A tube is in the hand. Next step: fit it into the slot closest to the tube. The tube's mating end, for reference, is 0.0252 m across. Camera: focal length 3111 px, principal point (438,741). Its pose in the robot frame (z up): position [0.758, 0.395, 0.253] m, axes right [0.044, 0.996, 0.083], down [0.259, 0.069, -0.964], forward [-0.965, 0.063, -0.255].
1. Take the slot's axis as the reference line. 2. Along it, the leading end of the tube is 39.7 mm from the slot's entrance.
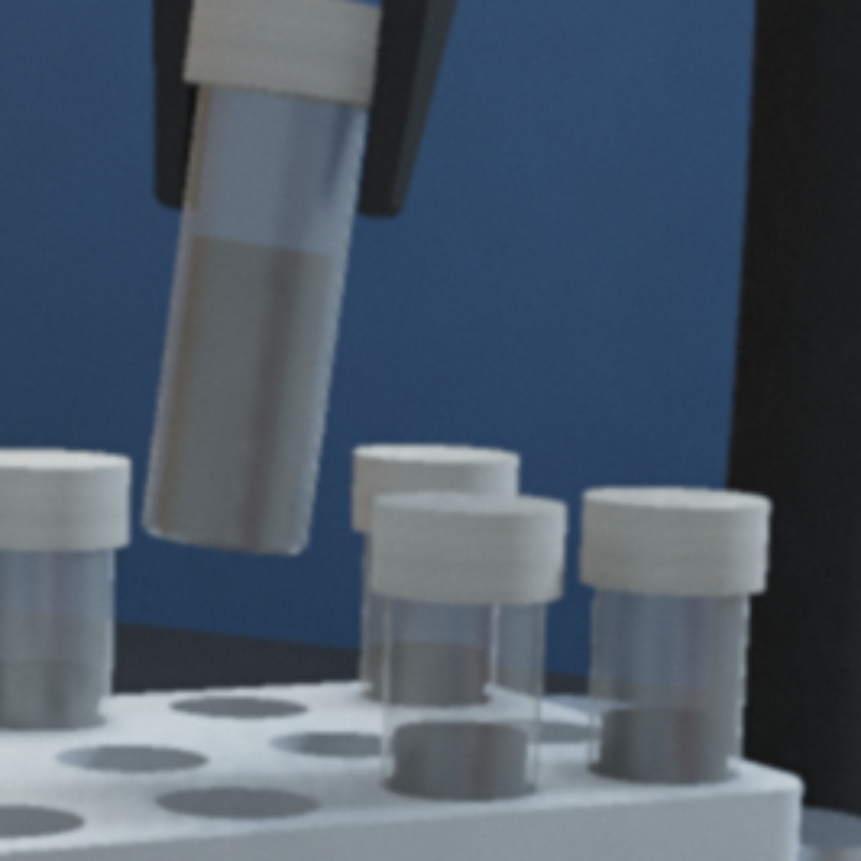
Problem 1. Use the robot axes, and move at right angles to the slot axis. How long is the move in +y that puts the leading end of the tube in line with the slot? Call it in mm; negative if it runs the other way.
3
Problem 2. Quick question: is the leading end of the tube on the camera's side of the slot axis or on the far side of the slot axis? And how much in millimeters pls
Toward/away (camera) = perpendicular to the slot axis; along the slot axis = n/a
Hard to tell from this view: somewhere between 4 mm to the far side and 15 mm to the far side. I'd look again from closer, or from another side.
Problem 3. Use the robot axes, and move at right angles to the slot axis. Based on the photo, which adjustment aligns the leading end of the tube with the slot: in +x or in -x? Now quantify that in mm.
Unclear from this view: probably between 2 mm -x and 9 mm +x. A closer look or another angle would help.
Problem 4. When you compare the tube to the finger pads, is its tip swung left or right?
Left
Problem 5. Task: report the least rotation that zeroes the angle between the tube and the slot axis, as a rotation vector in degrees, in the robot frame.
[6, 1, 1]
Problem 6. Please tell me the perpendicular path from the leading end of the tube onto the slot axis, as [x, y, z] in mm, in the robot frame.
[6.4, 3.3, 0.7]
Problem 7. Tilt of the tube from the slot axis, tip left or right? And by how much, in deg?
Left, 6°
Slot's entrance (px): (238,803)
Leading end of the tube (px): (223,541)
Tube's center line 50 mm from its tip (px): (267,215)
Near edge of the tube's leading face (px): (223,549)
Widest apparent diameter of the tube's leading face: 147 px
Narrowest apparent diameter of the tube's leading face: 15 px
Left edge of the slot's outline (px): (154,801)
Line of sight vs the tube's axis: 84°
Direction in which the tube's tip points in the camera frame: [-0.14, 0.98, 0.15]
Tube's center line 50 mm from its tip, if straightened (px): (231,212)
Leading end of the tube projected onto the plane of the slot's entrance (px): (217,794)
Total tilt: 6°
